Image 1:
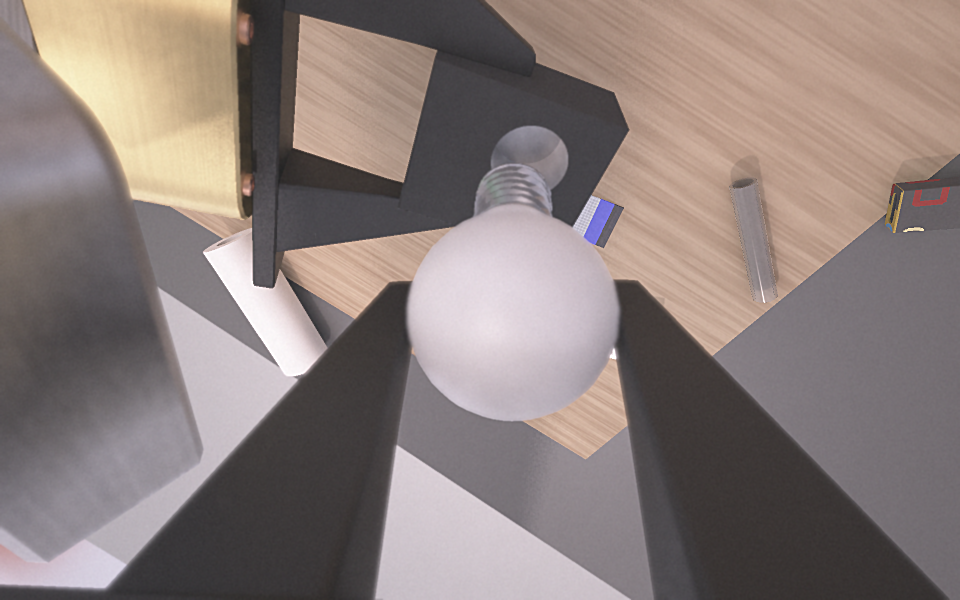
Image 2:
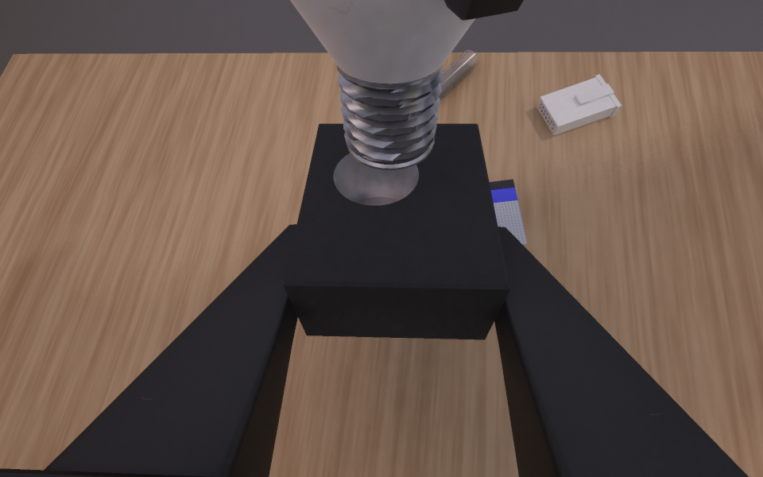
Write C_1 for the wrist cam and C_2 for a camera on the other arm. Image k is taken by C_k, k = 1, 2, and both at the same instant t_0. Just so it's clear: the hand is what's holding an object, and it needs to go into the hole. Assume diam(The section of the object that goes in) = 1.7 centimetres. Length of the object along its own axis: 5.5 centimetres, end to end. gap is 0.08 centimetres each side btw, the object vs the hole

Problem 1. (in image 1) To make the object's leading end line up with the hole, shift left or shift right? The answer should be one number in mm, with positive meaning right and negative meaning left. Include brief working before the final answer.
Leading end at (513, 194), hole at (529, 163)
Gap along the axis ≈ 11.0 mm
Pushed straight in, it lands at (513, 170)
Its miss has a component of 16.6 px left
Scale that way ≈ 4.13 px/mm
Offset = 16.6 / 4.13 = 4.0 mm
=> 4.0

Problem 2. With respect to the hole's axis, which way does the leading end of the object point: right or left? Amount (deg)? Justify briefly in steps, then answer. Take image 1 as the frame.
Leading end at (513, 194)
50 mm back along its center line: (510, 371)
If it were straight, that would be at (515, 371)
The difference has a component of 4.2 px left
At about 6.56 px/mm, that's 4.2 / 6.56 = 0.6 mm
Its rear end leans asin(0.6 / 50) = 1° that way, so its leading end points right
=> right, 1°

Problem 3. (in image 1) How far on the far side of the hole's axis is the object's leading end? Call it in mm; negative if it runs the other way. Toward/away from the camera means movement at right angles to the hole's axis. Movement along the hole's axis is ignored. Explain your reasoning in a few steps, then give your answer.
Image 1: leading end at (513, 194), hole at (529, 163)
Image 2: leading end at (390, 141), hole at (376, 173)
Let g be the gap along the axis, d the offset away from image 1's camera, and s the offset to the right in image 1
s ≈ -4.0 mm
In image 1 it looks 6.6 mm out along the axis: 0.48 g + 0.88 d + 0.03 s = 6.6
In image 2 it looks 5.8 mm out along the axis: 0.73 g + 0.23 d + 0.64 s = 5.8
Solving: g = 10.9 mm, d = 1.7 mm
=> 1.7

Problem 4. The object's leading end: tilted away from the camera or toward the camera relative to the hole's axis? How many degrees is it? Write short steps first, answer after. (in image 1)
Leading end at (513, 194)
50 mm back along its center line: (510, 371)
If it were straight, that would be at (515, 371)
The difference has a component of 0.1 px toward the camera
At about 3.99 px/mm, that's 0.1 / 3.99 = 0.0 mm
Its rear end leans asin(0.0 / 50) = 0° that way
=> 0°

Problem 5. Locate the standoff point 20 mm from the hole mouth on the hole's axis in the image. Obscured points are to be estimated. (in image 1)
(532, 209)

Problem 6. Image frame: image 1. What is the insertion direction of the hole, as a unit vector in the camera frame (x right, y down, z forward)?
[0.04, -0.70, 0.71]

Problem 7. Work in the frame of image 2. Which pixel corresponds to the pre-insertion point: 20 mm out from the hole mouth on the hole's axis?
(372, 88)

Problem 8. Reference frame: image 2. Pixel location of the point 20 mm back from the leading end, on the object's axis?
(389, 31)

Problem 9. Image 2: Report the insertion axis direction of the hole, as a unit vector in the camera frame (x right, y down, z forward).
[0.02, 0.60, 0.80]

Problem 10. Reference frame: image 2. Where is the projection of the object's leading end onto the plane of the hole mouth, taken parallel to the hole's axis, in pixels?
(390, 183)

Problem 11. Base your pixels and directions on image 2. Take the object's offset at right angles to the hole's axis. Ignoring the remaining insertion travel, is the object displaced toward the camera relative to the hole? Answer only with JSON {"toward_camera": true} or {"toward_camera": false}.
{"toward_camera": true}

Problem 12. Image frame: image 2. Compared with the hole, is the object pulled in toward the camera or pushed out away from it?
Pulled in
